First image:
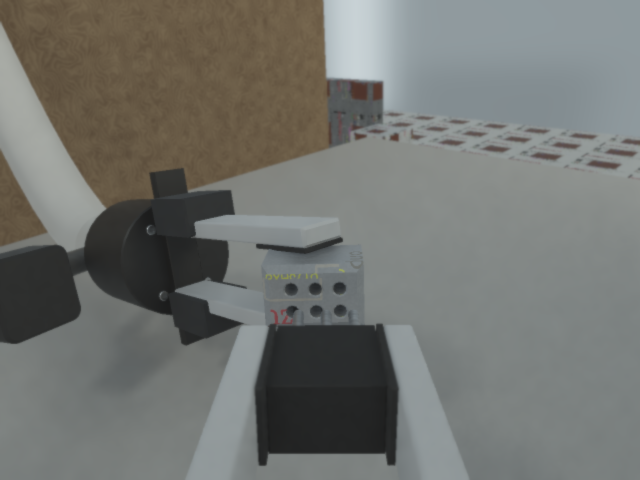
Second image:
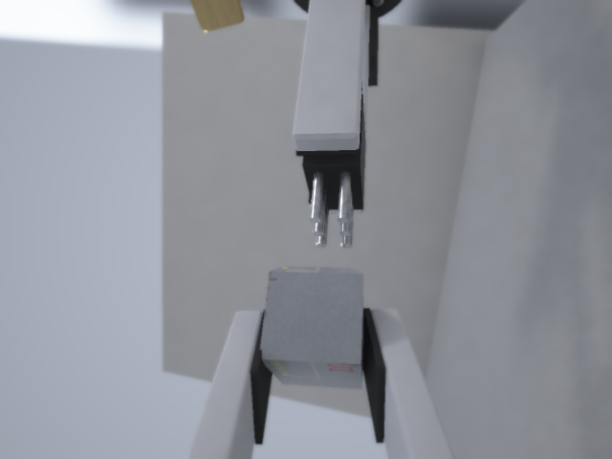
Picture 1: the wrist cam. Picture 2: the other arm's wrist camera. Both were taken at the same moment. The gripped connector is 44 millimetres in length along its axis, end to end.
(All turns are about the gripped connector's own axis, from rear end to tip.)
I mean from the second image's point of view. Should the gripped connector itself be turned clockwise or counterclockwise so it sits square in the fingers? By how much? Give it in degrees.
0.0 degrees
